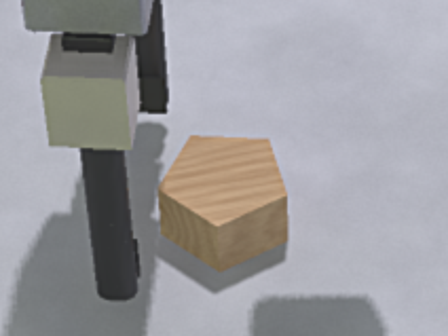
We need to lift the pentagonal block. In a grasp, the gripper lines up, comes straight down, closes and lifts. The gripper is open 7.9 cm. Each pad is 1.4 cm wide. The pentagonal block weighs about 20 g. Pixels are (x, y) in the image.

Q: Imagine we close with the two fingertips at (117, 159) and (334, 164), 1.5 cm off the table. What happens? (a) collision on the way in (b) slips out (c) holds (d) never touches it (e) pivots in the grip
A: c
